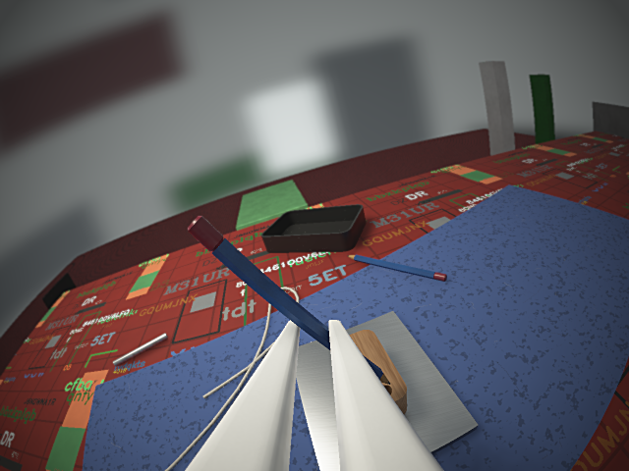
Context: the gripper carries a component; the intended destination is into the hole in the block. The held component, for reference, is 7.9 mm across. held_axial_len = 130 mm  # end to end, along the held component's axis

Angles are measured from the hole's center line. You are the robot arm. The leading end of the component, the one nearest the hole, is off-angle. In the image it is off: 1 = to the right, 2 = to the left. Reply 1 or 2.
1

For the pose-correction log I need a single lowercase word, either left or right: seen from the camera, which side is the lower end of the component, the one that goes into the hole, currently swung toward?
right

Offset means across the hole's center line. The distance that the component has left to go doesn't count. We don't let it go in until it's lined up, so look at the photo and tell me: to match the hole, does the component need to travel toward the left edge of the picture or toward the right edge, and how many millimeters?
Toward the left edge, 3.4 mm
